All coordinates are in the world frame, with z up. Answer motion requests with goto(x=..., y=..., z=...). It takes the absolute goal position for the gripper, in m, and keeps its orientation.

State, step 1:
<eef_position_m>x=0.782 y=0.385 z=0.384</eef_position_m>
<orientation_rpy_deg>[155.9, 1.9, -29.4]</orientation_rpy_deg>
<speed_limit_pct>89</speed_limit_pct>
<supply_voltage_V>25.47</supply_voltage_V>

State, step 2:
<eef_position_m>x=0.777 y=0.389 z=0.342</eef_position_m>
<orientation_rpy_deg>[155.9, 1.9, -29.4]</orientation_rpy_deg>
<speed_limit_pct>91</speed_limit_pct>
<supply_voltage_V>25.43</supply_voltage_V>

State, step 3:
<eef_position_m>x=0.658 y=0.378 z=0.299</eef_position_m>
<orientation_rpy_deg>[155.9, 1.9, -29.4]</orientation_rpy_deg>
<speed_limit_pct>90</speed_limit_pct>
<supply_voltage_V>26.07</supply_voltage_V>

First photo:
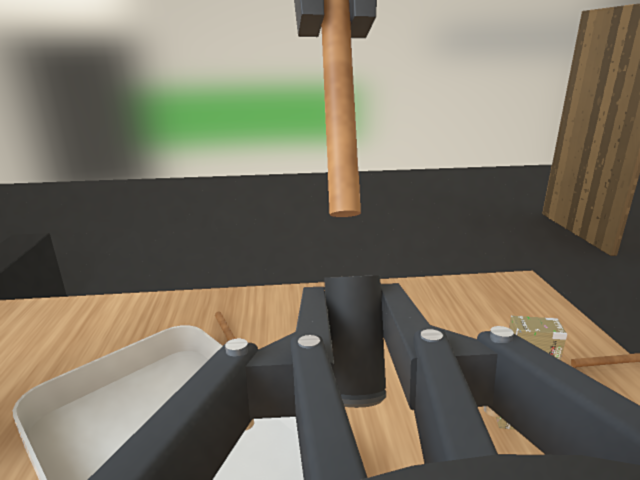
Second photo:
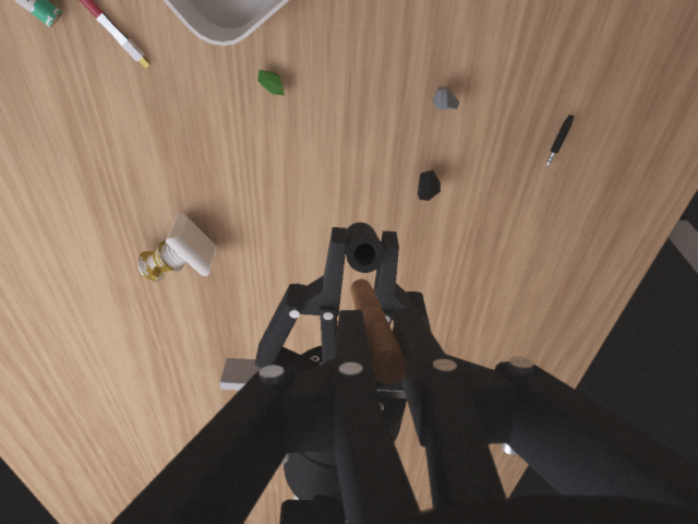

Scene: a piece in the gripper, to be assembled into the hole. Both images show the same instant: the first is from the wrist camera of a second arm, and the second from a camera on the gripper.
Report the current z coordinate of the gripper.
0.299 m
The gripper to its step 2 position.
goto(x=0.777, y=0.389, z=0.342)
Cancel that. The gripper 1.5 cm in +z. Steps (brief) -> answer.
Now at x=0.658 y=0.378 z=0.299
Move by x=0.000 y=0.000 z=0.015
x: 0.658 + 0.000 = 0.658
y: 0.378 + 0.000 = 0.378
z: 0.299 + 0.015 = 0.314
Answer: goto(x=0.658, y=0.378, z=0.314)
